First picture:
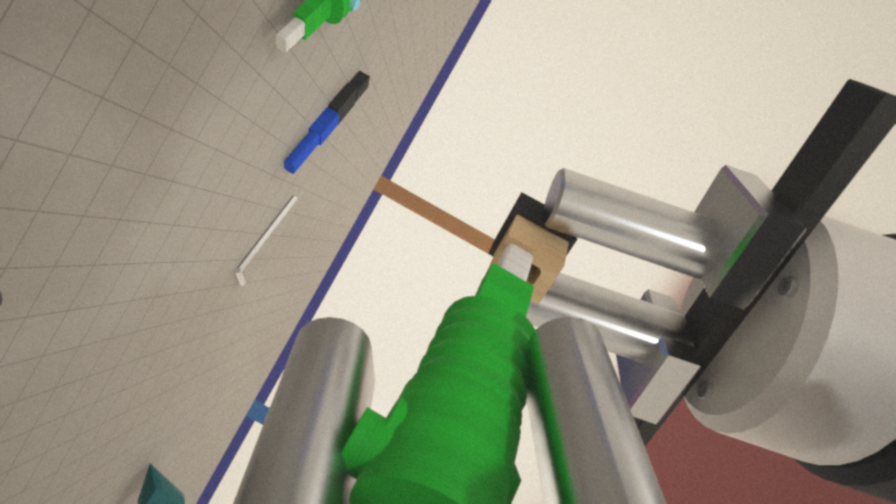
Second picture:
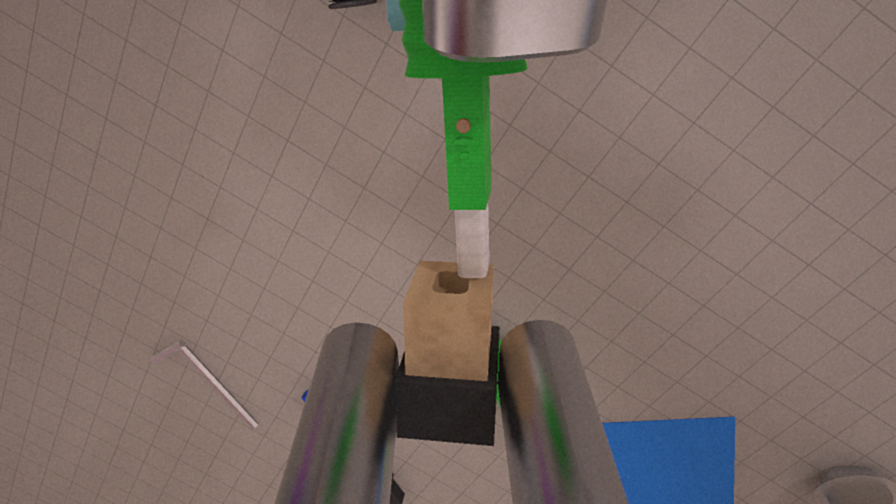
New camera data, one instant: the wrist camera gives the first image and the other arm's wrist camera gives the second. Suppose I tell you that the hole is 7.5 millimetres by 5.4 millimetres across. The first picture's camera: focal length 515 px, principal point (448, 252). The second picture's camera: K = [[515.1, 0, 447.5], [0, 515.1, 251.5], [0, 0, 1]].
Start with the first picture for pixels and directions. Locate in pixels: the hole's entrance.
(523, 270)
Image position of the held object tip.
(517, 255)
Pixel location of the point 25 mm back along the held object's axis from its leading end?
(494, 320)
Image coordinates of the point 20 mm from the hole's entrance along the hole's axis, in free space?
(508, 317)
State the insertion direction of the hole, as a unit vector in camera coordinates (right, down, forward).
[0.27, -0.43, 0.86]
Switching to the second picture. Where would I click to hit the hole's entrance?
(451, 282)
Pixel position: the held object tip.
(474, 269)
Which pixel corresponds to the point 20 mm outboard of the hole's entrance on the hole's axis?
(452, 153)
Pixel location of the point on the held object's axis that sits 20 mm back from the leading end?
(469, 142)
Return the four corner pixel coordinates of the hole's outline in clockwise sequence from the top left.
(437, 270), (471, 272), (467, 294), (430, 292)
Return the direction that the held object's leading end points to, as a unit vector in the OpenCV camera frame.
[0.05, 0.91, 0.40]
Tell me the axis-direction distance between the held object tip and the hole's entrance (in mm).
1
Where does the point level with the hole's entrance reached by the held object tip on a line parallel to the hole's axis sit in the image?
(473, 274)
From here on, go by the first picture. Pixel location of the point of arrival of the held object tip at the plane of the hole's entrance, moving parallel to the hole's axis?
(518, 254)
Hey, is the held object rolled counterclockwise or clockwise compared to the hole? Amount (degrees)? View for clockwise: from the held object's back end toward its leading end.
3° clockwise
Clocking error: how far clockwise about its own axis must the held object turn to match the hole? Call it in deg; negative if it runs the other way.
-3
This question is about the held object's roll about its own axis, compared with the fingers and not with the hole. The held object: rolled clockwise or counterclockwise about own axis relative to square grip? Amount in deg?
26° clockwise
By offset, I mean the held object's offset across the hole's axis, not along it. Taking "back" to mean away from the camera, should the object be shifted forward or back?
back
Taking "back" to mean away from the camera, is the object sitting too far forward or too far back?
too far forward
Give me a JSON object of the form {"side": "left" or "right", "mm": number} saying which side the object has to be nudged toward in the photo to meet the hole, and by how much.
{"side": "right", "mm": 2}
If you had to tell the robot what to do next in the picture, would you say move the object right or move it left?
I'd say move it right.
